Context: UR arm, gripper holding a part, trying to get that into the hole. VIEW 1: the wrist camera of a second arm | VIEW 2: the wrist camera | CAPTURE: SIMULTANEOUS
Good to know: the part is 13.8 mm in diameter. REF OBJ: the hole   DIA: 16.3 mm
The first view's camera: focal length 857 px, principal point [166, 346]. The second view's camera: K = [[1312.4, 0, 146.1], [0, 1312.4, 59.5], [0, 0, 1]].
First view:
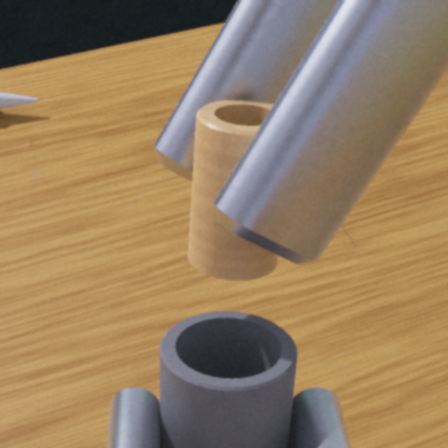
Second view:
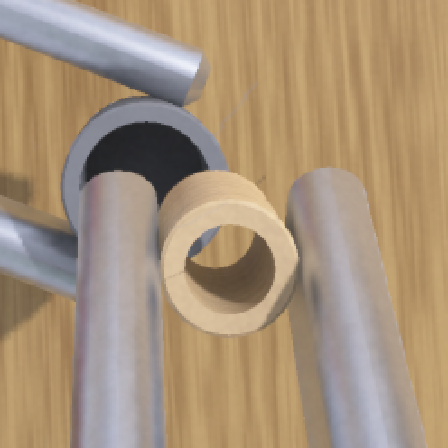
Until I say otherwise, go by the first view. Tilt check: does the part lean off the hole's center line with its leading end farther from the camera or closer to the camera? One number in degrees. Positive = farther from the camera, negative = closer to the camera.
-1

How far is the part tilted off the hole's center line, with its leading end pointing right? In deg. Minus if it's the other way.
-2

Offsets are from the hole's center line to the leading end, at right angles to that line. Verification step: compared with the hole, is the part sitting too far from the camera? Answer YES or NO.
YES

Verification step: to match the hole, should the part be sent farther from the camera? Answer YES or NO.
NO
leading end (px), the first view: [232, 258]
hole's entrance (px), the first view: [228, 346]
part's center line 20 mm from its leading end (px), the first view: [244, 132]
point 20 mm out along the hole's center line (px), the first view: [234, 228]
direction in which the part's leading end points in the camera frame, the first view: [-0.04, 0.83, 0.56]
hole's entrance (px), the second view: [145, 187]
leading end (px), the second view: [215, 229]
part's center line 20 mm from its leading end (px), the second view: [227, 264]
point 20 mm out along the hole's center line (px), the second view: [147, 205]
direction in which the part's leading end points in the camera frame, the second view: [-0.01, -0.04, 1.00]
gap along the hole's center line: 10.4 mm
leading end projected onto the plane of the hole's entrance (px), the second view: [210, 218]
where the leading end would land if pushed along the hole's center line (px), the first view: [229, 315]

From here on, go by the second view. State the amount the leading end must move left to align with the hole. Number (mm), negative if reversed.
+7.9

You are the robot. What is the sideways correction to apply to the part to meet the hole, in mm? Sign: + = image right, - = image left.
-7.9 mm
